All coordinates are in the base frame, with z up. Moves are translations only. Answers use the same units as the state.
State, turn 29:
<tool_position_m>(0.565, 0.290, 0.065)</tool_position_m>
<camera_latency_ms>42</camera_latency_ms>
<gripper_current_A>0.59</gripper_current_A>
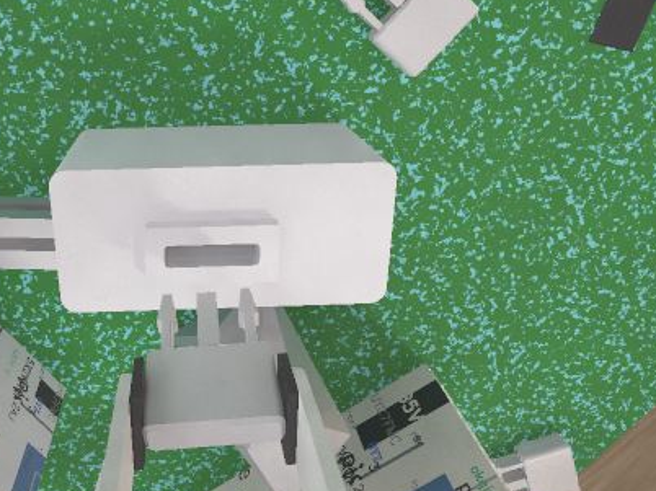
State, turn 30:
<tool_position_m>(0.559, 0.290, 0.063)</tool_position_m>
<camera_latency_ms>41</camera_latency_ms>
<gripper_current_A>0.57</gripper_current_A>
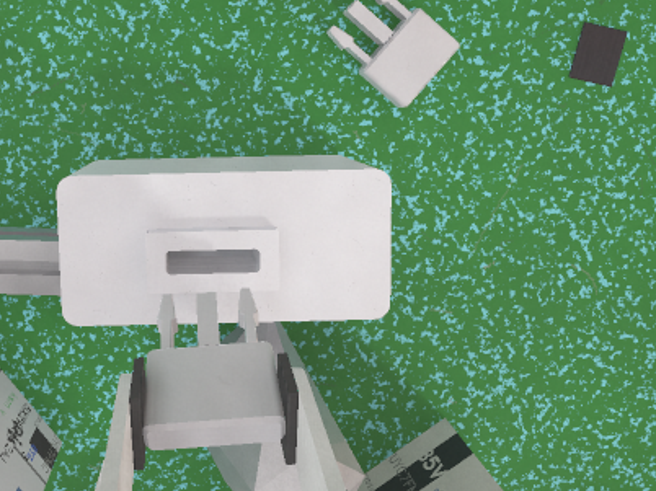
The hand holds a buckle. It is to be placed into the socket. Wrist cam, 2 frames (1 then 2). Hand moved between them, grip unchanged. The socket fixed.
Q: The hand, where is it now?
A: (0.559, 0.290, 0.063)
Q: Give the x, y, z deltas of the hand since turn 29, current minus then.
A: (-0.006, 0.000, -0.002)
